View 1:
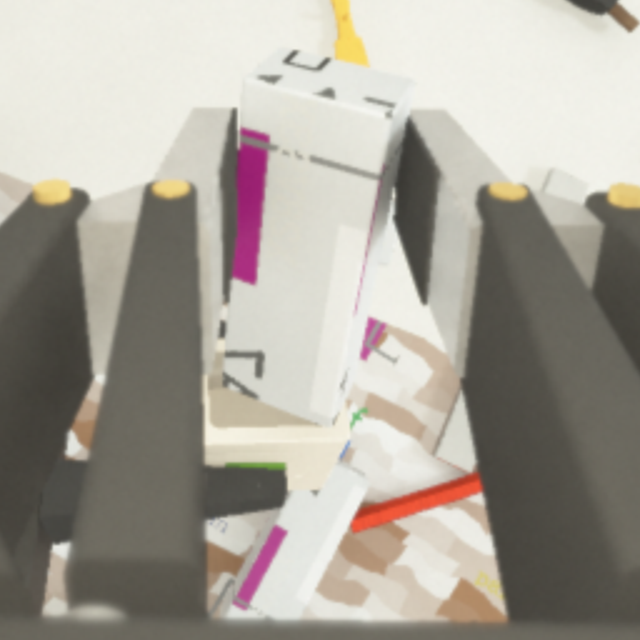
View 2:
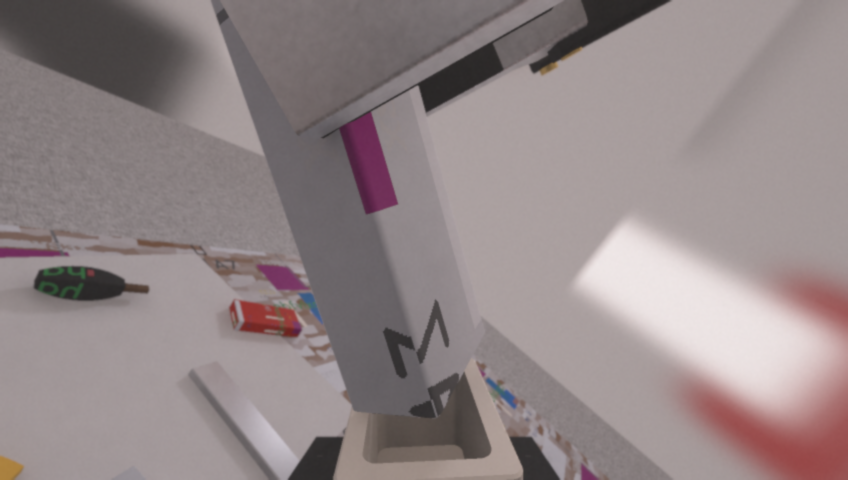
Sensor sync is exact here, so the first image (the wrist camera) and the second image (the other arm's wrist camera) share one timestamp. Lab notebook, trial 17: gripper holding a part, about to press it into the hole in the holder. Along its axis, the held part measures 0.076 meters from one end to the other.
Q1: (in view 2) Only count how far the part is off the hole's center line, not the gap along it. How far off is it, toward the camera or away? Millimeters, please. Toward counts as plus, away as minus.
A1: -4 mm

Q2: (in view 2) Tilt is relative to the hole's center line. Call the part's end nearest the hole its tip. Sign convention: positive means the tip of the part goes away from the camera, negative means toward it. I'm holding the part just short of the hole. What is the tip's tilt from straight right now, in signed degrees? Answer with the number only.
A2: 3

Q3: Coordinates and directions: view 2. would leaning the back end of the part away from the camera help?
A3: yes

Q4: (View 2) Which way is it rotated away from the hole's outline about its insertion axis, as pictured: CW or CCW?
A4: CW

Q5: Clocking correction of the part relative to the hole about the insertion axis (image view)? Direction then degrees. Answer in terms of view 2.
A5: CCW 30 deg

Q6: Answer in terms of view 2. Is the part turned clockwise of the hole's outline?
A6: Yes.

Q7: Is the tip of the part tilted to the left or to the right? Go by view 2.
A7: The tip is tilted to the right.

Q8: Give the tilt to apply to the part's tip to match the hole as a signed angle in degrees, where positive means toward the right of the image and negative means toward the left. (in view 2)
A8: -16°

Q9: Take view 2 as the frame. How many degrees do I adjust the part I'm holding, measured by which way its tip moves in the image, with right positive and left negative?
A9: -16°

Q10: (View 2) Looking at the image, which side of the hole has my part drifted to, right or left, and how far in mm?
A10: Right, 1 mm

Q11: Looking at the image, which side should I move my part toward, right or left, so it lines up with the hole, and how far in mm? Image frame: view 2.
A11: Left, 1 mm

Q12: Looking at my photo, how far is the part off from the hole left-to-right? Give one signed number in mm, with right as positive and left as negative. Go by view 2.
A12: +1 mm

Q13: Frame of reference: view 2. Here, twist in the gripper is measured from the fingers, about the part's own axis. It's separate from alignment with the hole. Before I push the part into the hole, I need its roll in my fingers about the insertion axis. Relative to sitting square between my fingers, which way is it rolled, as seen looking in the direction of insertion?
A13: Clockwise

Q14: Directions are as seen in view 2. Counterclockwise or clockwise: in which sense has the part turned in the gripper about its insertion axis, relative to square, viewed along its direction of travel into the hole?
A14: Clockwise
